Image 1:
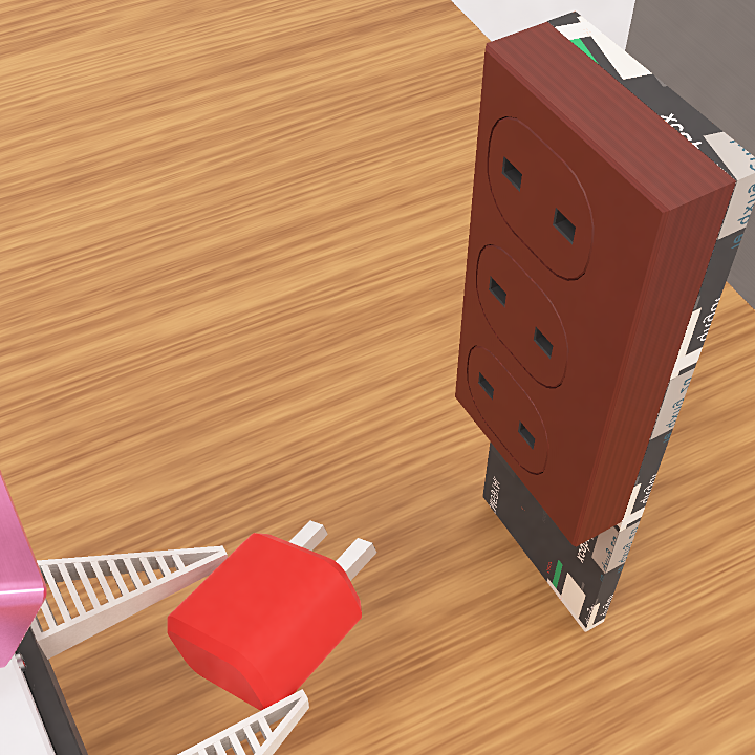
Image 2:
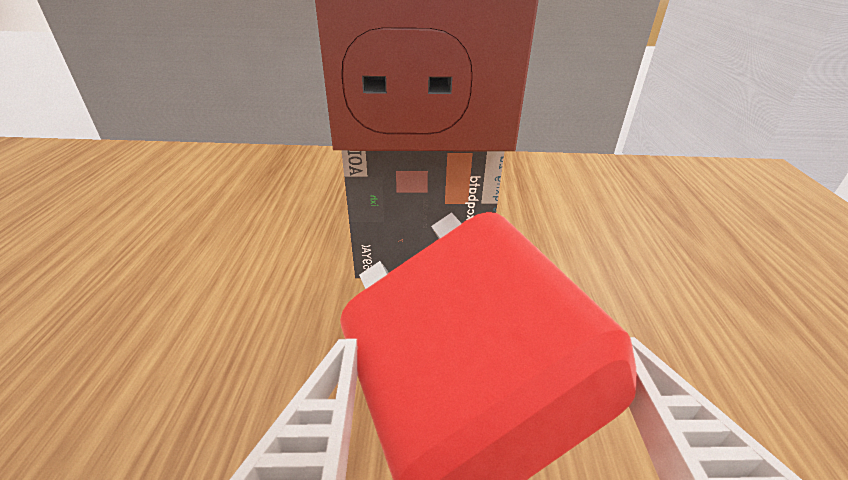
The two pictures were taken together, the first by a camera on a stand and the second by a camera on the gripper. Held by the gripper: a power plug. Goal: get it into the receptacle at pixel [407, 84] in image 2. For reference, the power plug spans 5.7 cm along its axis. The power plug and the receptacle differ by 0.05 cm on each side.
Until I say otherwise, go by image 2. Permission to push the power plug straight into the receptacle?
Not yet. Swing the power plug's back end 21° left, pivoting on its leading end. Twist it 27° clockwise, as seen from its back end. Shift the power plug 1.3 mm left and 24.1 mm closer to the camera. Then guide it straight in.
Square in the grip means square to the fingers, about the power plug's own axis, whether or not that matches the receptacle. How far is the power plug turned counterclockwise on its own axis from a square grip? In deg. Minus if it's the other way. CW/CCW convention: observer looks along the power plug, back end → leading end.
27
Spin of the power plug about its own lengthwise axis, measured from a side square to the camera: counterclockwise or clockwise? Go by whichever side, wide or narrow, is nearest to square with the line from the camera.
counterclockwise
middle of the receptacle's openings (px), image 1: (505, 410)
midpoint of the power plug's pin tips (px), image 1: (343, 535)
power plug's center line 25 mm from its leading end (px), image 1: (289, 591)
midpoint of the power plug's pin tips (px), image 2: (408, 247)
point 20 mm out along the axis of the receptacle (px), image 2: (406, 104)
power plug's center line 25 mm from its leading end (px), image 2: (449, 311)
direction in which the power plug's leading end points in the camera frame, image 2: [-0.38, -0.53, 0.76]
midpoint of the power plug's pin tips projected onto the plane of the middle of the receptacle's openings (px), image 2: (409, 151)
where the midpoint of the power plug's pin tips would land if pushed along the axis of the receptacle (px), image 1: (500, 456)
